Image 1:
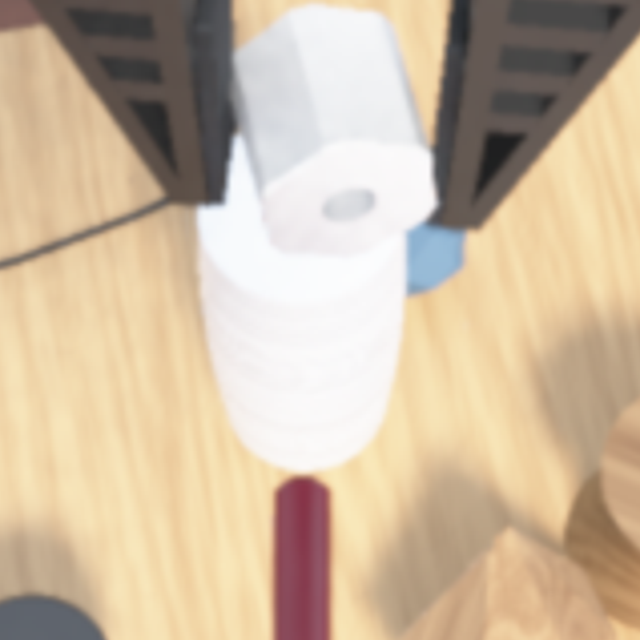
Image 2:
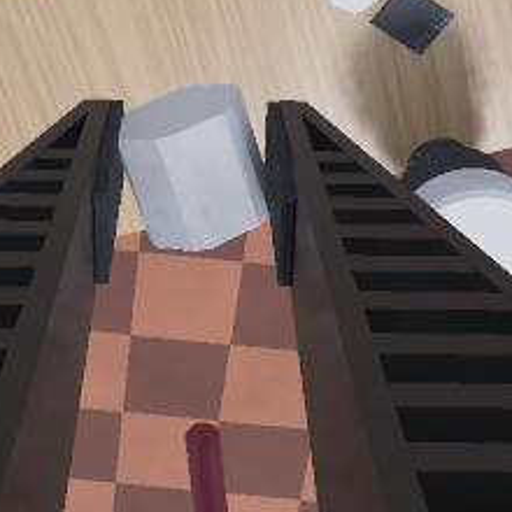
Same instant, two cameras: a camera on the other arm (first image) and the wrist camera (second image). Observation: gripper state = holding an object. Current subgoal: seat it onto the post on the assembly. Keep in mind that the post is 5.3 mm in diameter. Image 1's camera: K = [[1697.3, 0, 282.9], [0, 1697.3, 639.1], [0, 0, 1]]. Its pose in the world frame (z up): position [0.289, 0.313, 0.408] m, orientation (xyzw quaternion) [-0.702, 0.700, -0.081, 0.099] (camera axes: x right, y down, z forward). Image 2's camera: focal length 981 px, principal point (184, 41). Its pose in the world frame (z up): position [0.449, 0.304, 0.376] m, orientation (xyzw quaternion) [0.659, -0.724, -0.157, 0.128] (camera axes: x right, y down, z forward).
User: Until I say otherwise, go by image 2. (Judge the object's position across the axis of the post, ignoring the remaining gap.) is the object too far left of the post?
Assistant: no
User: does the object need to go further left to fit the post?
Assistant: yes
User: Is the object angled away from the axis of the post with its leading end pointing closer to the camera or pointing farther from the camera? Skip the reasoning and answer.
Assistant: closer
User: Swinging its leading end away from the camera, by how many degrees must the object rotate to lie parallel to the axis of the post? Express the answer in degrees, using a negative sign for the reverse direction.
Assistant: +4
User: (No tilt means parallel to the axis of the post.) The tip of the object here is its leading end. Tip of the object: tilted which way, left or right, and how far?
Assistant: 12° to the right
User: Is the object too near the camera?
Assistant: No
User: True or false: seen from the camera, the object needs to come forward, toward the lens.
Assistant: True
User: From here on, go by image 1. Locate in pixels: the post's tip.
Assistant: (302, 481)
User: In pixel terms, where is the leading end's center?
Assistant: (349, 205)
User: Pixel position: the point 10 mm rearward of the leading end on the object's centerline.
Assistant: (327, 124)
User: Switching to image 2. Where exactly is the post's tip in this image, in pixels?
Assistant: (201, 429)
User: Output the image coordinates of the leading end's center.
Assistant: (212, 217)
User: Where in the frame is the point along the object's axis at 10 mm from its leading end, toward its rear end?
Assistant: (191, 154)
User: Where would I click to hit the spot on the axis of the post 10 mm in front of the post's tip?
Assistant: (195, 371)
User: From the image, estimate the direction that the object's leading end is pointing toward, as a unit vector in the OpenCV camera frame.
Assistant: [0.31, 0.92, 0.25]
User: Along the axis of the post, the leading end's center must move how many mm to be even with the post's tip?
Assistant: 31.9 mm
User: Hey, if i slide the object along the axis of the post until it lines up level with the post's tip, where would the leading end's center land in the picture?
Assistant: (231, 404)
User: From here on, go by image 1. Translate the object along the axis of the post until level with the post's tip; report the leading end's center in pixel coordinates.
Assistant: (351, 504)
